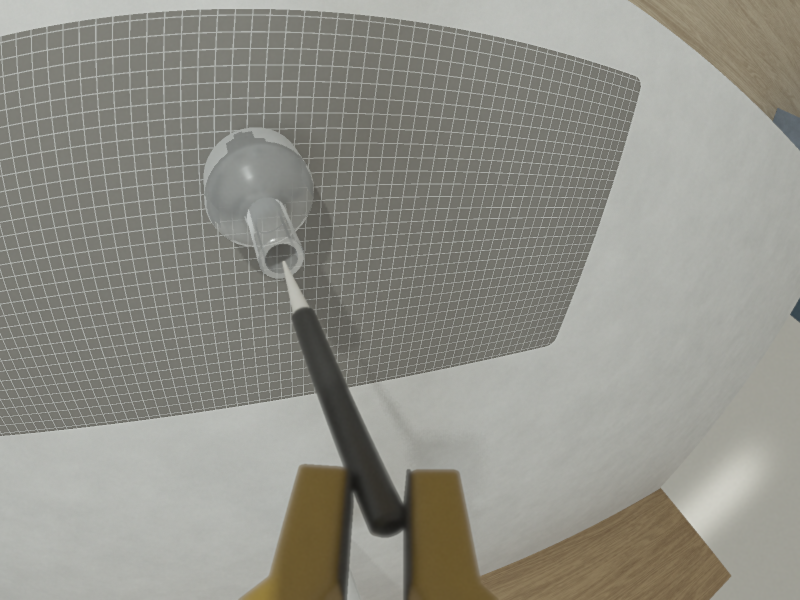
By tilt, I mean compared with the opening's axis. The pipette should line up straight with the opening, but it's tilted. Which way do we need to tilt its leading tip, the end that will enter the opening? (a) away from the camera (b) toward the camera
b

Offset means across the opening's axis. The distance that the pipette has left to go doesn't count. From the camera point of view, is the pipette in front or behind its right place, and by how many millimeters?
In front, 5 mm
